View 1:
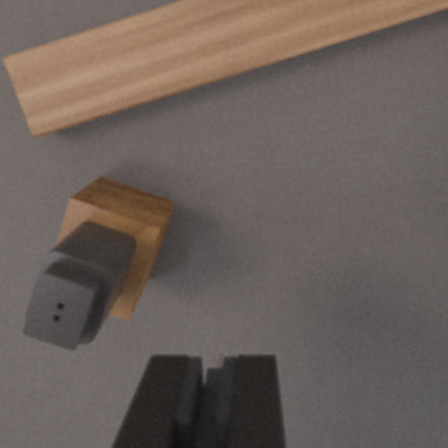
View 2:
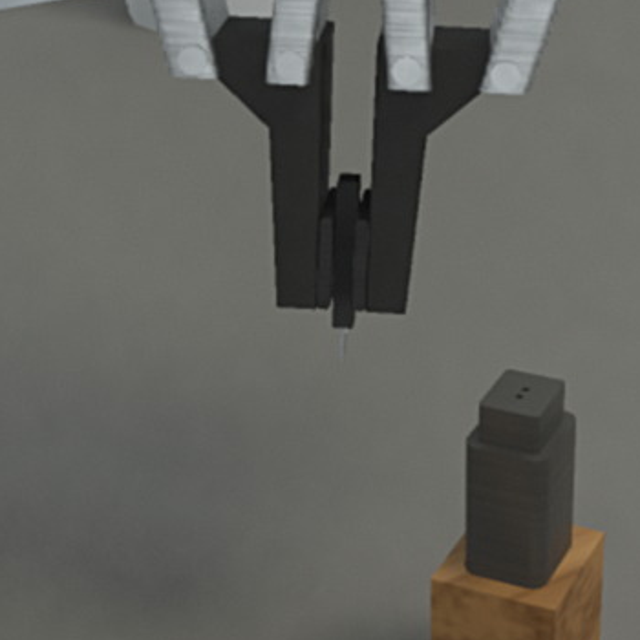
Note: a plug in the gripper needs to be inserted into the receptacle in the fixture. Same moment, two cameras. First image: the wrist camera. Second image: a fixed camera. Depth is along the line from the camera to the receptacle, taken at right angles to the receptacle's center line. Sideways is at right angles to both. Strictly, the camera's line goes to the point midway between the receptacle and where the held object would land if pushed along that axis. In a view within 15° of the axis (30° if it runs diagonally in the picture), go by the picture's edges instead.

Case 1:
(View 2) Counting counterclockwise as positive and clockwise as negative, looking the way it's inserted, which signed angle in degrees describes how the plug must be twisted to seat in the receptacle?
-22°

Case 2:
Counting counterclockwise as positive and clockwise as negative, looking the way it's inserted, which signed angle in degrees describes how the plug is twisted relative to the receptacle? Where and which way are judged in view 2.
22°

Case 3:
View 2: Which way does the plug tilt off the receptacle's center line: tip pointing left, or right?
left

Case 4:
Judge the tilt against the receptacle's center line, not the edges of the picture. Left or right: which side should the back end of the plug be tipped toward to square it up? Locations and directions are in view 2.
Left

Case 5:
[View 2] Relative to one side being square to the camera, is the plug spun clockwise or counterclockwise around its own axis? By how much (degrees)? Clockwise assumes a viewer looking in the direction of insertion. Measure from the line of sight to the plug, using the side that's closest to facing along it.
Unclear from this view: somewhere between 18° clockwise and 24° counterclockwise. A closer look or another angle would help.

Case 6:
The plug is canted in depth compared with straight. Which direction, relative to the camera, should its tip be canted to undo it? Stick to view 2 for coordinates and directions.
Away from the camera

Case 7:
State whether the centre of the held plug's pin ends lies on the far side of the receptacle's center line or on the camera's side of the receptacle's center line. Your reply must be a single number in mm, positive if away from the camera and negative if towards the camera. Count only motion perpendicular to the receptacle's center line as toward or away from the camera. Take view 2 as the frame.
11.3

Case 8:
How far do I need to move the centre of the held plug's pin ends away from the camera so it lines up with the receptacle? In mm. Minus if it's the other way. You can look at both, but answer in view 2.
-11.3

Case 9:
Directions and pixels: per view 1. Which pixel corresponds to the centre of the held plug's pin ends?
(221, 360)

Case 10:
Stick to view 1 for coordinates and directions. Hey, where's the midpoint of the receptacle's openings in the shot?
(58, 312)

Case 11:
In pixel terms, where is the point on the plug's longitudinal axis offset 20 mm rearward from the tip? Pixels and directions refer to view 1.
(210, 439)

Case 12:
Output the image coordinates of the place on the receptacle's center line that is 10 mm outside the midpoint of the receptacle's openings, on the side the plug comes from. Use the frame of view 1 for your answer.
(39, 336)

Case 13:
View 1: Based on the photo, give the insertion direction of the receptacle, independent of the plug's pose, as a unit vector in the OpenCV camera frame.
[0.00, -0.20, 0.98]

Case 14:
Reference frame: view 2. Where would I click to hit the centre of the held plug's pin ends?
(342, 356)

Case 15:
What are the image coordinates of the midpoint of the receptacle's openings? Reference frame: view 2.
(522, 392)

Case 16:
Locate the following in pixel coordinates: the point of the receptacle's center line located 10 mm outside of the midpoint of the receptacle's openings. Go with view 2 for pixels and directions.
(523, 337)

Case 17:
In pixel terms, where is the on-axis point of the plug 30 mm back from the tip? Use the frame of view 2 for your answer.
(349, 181)

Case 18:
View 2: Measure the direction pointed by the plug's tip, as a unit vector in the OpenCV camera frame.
[-0.04, 0.96, 0.27]

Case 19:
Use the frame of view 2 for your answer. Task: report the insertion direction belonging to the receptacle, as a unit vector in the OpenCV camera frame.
[0.01, 0.91, 0.41]

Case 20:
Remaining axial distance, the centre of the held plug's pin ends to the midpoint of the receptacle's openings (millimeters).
0.4 mm

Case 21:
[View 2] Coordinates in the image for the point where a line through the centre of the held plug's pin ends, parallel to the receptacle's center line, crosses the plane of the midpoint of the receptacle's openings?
(342, 358)

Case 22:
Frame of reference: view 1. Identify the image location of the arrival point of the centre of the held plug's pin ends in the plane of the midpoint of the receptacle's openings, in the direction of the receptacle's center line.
(221, 359)
